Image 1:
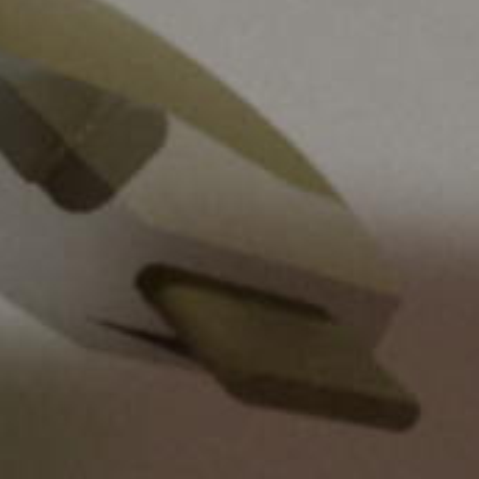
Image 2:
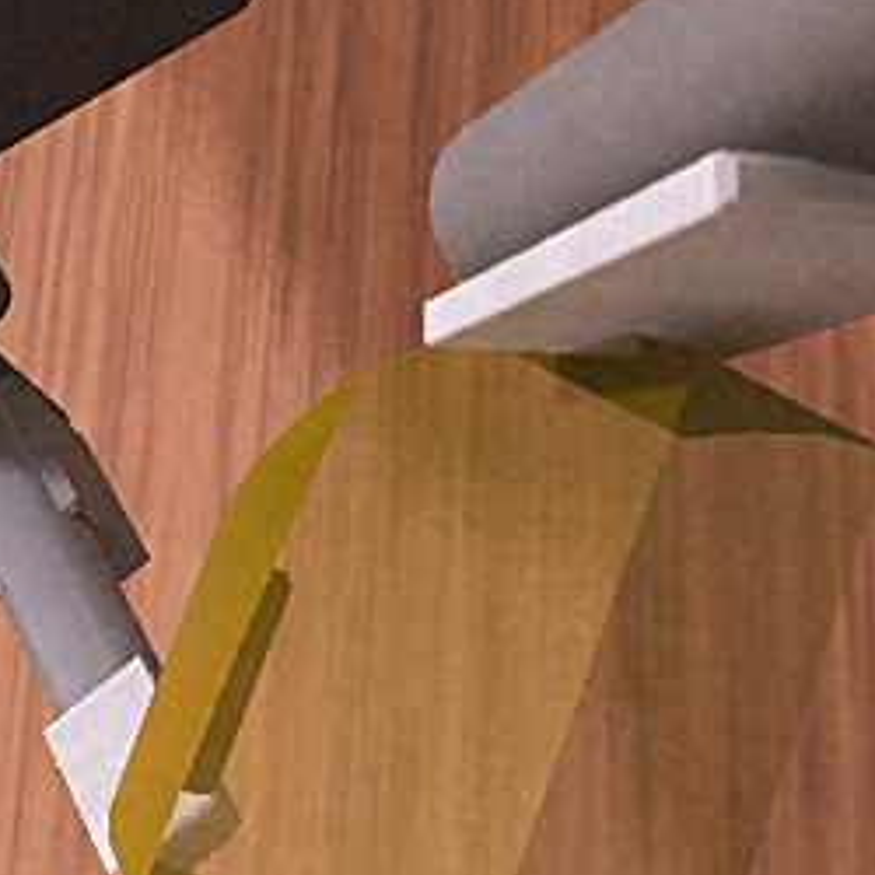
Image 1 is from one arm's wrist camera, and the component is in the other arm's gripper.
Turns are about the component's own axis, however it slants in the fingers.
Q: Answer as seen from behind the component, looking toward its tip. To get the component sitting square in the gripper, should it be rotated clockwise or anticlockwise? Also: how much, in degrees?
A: Anticlockwise, 22.3 deg
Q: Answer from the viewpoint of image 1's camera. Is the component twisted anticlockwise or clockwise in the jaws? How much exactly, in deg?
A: Anticlockwise, 22.3 deg
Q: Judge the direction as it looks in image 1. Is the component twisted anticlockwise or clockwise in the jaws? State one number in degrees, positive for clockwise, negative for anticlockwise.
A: -22.3
